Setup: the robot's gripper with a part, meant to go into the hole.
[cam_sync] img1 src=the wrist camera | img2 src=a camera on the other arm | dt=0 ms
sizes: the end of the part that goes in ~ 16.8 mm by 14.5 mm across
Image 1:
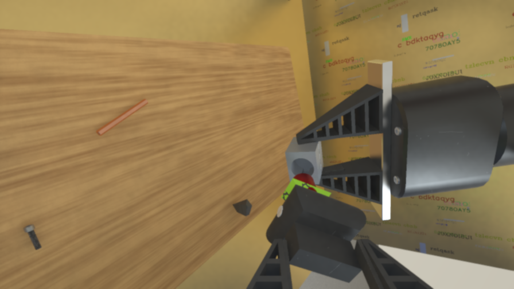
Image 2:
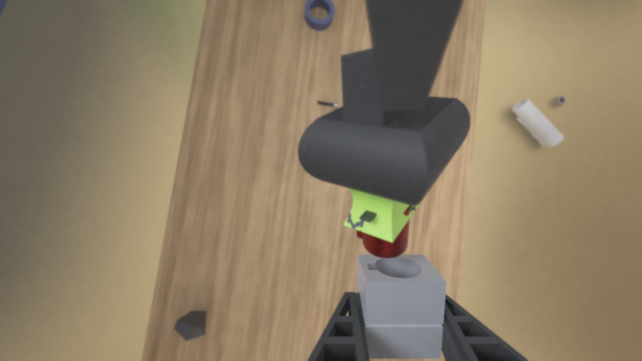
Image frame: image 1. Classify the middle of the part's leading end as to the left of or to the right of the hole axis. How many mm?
2.9 mm right
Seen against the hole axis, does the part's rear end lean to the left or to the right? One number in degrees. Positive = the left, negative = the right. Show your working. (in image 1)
Leading end at (302, 182)
50 mm back along its center line: (320, 248)
If it were straight, that would be at (282, 242)
The difference has a component of 38.3 px to the right
At about 2.32 px/mm, that's 38.3 / 2.32 = 16.5 mm
Its rear end leans asin(16.5 / 50) = 19° that way, so its leading end points to the left
Answer: -19
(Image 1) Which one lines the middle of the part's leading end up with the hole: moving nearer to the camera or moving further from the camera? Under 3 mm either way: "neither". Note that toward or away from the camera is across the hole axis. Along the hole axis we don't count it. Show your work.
Image 1: leading end at (302, 182), hole at (302, 168)
Image 2: leading end at (384, 243), hole at (397, 266)
Let g be the gap along the axis, d the offset away from image 1's camera, and s the offset to the right in image 1
s ≈ 2.9 mm
In image 1 it looks 8.1 mm out along the axis: 0.54 g + 0.84 d - 0.01 s = 8.1
In image 2 it looks 6.9 mm out along the axis: 0.91 g + 0.05 d - 0.42 s = 6.9
Solving: g = 8.7 mm, d = 4.1 mm
Answer: Nearer
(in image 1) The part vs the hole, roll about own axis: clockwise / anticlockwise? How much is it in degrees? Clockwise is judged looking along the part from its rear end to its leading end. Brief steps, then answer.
Across its leading end, its midline runs from (292, 178) to (311, 185)
Matched to the hole, that would run from (291, 183) to (312, 180)
So it's rolled about 36° clockwise
Answer: 36° clockwise
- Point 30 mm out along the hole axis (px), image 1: (292, 195)
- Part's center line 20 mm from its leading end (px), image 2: (386, 191)
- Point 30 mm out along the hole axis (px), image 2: (401, 178)
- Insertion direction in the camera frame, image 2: [0.00, 0.99, 0.16]
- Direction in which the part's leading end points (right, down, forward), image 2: [0.07, 0.88, 0.48]
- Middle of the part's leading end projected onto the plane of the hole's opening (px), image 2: (383, 268)
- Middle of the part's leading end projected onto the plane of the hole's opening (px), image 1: (304, 174)
